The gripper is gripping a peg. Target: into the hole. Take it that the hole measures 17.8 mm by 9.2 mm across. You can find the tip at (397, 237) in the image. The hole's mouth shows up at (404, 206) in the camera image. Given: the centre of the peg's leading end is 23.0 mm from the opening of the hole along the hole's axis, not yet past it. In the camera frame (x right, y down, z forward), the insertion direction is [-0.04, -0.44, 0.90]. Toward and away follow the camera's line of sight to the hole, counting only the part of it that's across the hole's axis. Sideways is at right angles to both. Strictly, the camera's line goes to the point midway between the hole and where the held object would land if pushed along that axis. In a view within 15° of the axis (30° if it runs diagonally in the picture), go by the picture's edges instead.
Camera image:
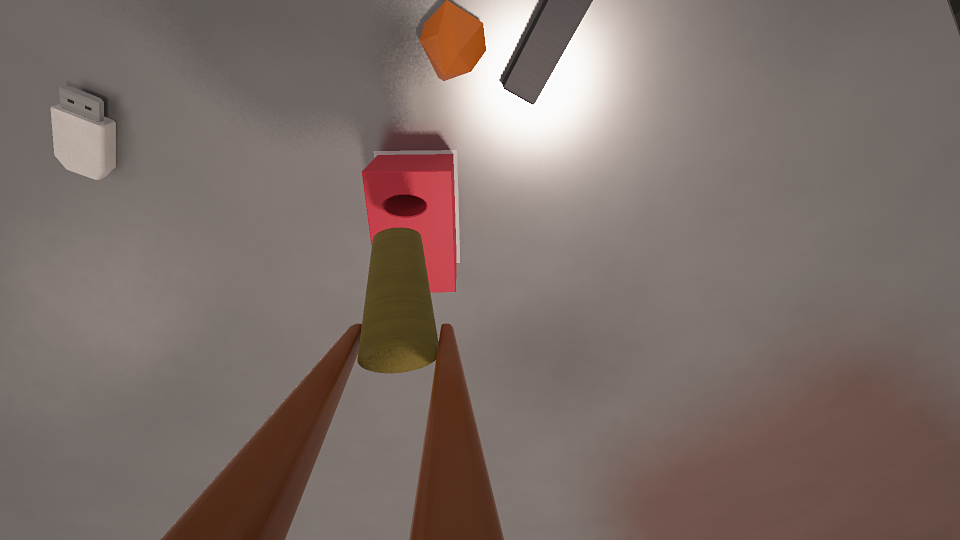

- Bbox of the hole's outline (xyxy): [383, 195, 426, 216]
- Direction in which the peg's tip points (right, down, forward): [-0.18, -0.43, 0.88]
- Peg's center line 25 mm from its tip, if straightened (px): (385, 268)
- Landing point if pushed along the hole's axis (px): (405, 217)

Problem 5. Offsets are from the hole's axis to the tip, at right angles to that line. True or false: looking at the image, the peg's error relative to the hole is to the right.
True

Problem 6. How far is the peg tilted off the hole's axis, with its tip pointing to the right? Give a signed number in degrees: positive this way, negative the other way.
-7.6

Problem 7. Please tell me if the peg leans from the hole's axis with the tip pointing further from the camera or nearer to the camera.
Further

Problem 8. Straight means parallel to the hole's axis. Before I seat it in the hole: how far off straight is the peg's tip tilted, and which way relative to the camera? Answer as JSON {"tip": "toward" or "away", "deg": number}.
{"tip": "away", "deg": 3.6}

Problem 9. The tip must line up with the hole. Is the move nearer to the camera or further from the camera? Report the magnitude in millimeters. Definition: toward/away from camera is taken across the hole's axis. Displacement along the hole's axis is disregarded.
4.3 mm nearer

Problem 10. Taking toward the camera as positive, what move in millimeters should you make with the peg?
4.3 mm
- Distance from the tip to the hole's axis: 4.7 mm
